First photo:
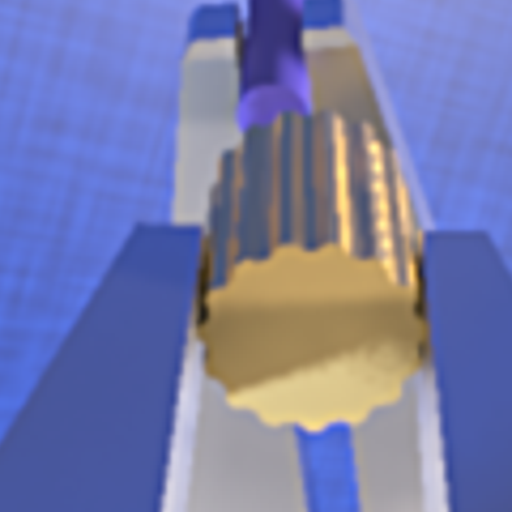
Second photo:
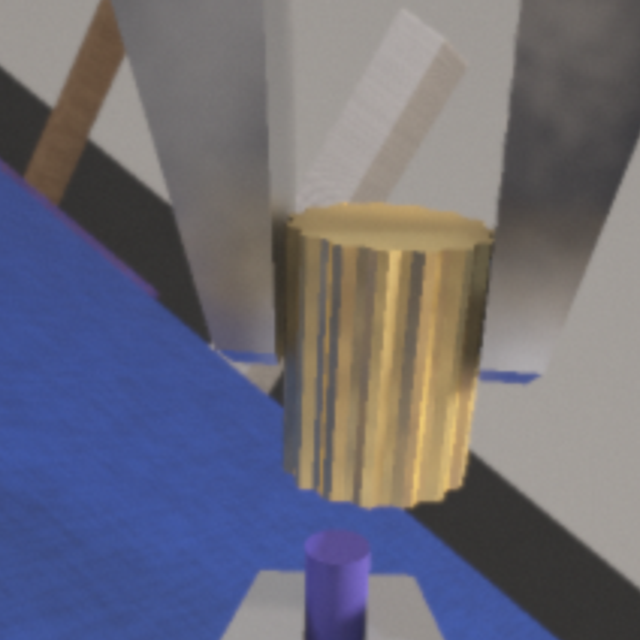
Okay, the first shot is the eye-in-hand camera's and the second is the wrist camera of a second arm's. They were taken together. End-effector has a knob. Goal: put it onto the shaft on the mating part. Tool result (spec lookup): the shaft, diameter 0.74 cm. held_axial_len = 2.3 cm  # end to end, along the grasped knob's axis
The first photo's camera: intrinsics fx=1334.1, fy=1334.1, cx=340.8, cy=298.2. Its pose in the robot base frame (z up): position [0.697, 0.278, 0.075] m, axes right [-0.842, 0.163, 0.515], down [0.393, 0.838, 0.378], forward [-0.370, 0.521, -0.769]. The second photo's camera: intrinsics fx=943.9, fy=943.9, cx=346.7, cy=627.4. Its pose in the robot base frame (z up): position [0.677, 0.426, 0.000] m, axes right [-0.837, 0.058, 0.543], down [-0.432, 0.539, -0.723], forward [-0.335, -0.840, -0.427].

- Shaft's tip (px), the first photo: (273, 117)
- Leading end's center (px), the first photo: (309, 197)
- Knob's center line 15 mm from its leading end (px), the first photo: (311, 285)
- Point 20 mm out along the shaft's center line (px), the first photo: (267, 225)
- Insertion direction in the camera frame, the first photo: [-0.02, -0.59, 0.81]
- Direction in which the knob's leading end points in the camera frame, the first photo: [-0.03, -0.56, 0.83]
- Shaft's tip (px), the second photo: (337, 546)
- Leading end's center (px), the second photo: (373, 465)
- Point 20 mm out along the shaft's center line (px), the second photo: (343, 375)
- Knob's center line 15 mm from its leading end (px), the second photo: (384, 318)
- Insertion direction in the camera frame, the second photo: [-0.03, 0.80, 0.60]
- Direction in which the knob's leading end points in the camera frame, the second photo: [-0.05, 0.82, 0.58]
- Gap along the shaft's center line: 12 mm
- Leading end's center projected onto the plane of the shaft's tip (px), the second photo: (368, 560)
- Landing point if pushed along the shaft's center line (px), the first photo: (309, 137)
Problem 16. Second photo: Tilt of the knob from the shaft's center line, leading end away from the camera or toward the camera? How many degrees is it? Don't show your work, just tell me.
2° toward
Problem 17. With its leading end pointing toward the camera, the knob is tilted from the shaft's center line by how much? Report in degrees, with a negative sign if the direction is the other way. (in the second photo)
+2
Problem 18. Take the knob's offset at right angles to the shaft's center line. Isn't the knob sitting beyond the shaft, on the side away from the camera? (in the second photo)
No
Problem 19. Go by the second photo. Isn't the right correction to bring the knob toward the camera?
No
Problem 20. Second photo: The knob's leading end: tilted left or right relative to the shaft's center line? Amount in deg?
1° left
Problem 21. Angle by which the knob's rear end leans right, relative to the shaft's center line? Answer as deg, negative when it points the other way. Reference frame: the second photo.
+1
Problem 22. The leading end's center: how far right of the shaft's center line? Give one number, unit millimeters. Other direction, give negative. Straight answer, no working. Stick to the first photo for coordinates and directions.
+4
